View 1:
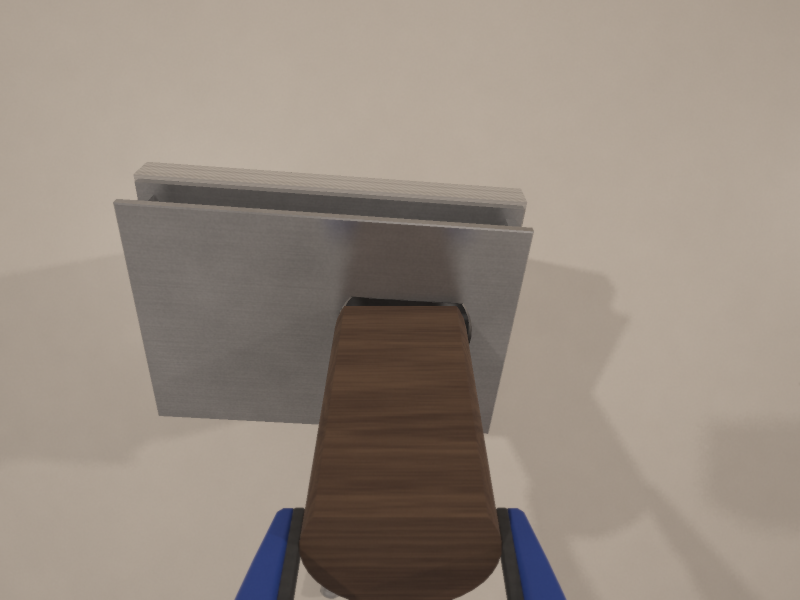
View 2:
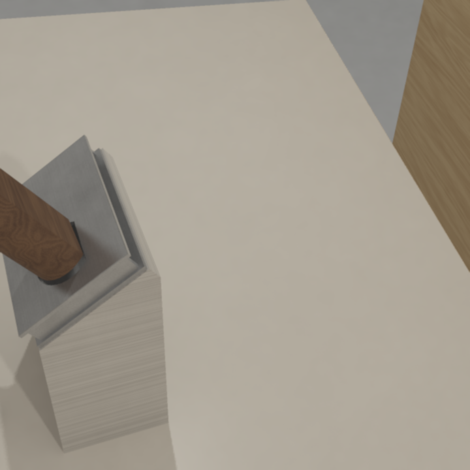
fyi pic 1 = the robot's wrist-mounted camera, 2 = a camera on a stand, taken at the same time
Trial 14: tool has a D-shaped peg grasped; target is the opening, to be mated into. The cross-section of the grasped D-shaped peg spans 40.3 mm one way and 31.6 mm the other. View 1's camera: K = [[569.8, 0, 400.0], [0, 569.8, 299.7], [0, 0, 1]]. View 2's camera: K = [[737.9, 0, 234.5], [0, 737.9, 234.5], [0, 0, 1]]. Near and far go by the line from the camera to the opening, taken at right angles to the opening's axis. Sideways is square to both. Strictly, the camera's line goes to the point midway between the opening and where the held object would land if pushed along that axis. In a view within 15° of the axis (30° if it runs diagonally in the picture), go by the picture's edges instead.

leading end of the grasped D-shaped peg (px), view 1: [400, 337]
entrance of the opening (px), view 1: [404, 333]
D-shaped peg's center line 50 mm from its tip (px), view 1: [400, 466]
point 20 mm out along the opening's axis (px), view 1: [404, 375]
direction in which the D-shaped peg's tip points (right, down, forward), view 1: [0.00, -0.54, 0.84]
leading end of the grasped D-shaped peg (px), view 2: [60, 248]
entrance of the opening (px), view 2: [63, 252]
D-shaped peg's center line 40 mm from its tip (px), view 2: [11, 213]
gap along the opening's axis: 3 mm
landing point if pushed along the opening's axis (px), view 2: [63, 250]
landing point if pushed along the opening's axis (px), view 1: [400, 332]

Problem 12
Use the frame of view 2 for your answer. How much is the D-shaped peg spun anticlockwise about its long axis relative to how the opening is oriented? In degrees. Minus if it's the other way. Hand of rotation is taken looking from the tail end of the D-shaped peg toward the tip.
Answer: 4.3

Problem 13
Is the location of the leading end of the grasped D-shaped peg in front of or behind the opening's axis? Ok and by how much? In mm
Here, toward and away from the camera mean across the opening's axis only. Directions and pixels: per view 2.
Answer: behind, 1 mm

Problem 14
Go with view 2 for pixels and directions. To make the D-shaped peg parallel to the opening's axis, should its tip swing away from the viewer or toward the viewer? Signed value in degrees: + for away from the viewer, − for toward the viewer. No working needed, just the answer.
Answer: 0.0
